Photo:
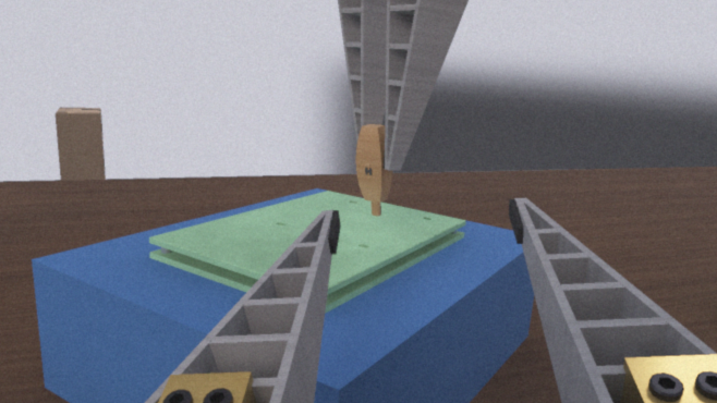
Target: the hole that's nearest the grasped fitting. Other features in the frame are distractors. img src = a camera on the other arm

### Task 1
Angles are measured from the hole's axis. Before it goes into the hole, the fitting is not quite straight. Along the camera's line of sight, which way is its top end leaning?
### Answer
Toward the camera
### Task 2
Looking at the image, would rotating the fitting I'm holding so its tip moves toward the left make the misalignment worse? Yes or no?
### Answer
No
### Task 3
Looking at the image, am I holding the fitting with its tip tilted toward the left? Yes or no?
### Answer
No
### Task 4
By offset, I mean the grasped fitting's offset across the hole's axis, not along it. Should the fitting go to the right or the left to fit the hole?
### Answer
It should go to the left.
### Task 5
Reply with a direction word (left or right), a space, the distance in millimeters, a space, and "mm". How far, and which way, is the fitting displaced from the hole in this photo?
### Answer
right 5.2 mm
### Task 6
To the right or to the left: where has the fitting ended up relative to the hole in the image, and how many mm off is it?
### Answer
To the right, 5.2 mm
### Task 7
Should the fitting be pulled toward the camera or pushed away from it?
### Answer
pushed
